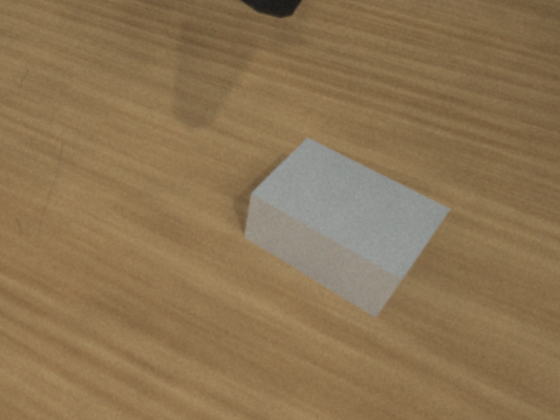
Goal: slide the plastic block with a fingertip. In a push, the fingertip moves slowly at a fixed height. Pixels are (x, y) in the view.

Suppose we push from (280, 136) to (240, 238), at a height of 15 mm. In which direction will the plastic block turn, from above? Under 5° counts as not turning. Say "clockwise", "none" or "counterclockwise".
counterclockwise
